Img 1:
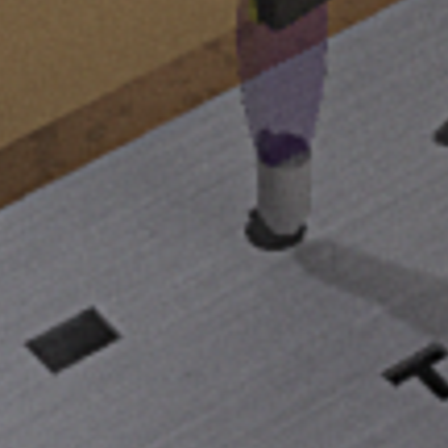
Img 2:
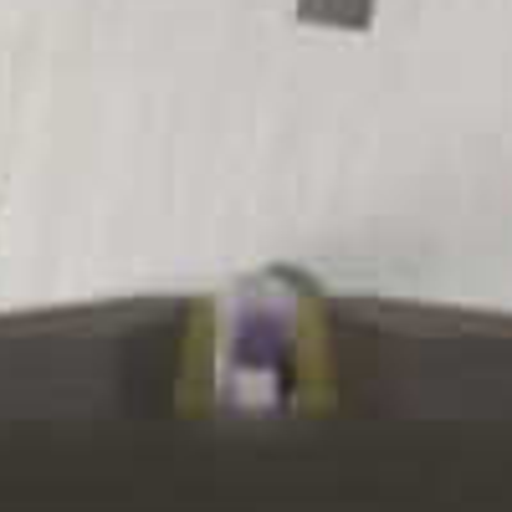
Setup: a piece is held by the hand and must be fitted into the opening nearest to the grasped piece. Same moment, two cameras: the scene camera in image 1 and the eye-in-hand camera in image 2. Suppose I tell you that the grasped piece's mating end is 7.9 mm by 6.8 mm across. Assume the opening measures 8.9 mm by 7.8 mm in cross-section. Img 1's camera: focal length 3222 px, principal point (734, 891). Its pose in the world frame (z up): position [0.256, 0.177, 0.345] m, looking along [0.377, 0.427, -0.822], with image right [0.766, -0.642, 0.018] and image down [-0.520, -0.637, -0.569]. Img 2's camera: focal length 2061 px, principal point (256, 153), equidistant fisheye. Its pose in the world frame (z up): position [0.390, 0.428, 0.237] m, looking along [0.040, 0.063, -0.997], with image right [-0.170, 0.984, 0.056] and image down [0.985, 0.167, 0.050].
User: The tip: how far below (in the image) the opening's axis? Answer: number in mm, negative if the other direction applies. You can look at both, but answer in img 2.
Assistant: -1
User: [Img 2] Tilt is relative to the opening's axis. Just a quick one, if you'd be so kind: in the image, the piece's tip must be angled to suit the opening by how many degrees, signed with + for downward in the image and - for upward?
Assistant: +4°
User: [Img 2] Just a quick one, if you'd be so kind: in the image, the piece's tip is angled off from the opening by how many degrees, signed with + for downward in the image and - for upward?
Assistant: -4°
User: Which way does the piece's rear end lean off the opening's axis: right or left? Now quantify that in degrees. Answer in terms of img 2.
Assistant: 3° left
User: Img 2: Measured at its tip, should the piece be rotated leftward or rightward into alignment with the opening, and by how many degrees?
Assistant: Leftward, 3°
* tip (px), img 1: (284, 224)
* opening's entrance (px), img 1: (275, 230)
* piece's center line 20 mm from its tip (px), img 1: (283, 101)
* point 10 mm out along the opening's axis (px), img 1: (267, 170)
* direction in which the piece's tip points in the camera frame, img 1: [-0.11, 0.58, 0.81]
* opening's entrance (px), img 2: (283, 306)
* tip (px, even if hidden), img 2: (256, 303)
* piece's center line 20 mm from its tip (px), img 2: (256, 351)
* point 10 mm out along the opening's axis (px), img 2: (291, 320)
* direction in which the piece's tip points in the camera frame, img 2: [0.00, -0.12, 0.99]
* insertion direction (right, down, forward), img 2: [-0.06, -0.05, 1.00]
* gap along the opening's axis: 3 mm
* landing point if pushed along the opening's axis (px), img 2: (254, 299)
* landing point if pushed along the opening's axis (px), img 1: (286, 242)
